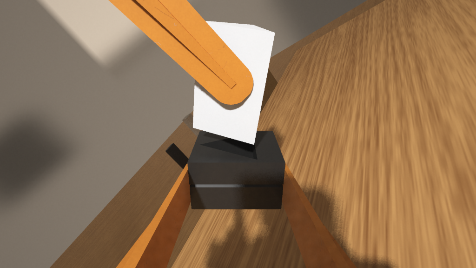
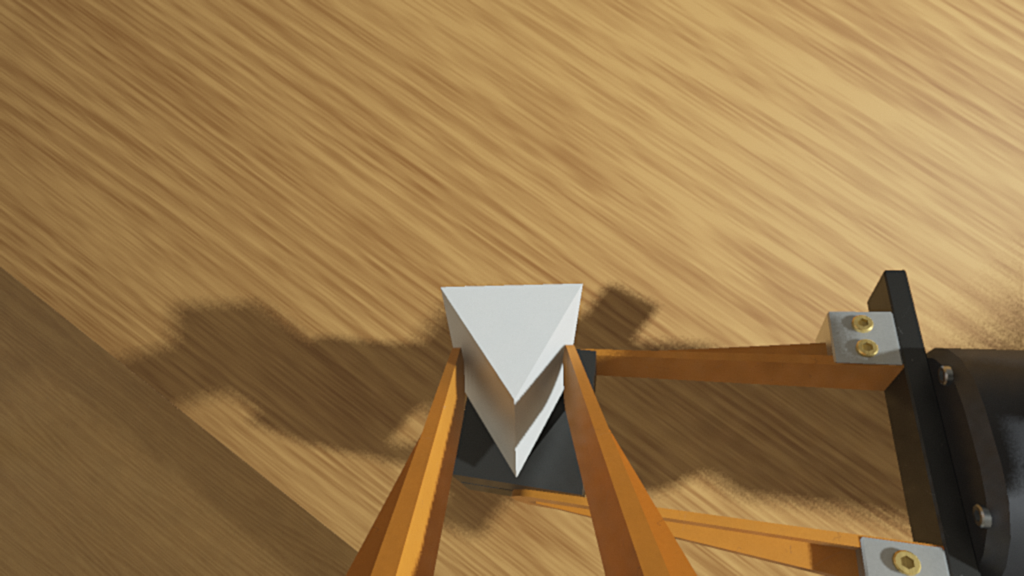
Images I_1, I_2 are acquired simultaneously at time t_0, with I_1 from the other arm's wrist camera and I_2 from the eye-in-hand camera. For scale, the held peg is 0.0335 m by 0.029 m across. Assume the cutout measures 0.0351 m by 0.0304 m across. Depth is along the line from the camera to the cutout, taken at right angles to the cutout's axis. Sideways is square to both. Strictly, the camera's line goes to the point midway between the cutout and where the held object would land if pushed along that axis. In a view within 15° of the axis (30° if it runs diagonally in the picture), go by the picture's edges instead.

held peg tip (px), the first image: (229, 128)
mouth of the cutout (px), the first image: (236, 144)
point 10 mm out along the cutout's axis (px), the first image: (236, 127)
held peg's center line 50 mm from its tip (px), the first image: (241, 28)
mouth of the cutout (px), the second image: (526, 409)
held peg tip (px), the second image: (514, 412)
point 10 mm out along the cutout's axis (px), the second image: (522, 399)
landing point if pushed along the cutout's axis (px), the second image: (518, 421)
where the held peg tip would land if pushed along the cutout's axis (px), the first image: (229, 143)
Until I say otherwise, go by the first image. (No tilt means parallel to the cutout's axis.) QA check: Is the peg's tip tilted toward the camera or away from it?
The tip is tilted 6.3° away from the camera.
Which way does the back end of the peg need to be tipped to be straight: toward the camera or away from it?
The back end needs to be tipped away from the camera.
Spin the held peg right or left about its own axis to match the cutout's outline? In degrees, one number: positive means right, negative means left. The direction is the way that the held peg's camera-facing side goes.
-11.5
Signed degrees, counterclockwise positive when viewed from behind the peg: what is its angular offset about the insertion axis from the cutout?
+11.5
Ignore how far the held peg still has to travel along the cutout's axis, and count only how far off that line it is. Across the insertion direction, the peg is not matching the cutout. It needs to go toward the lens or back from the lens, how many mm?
Toward the lens, 1.9 mm.
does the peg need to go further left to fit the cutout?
no
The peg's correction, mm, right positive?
3.9 mm
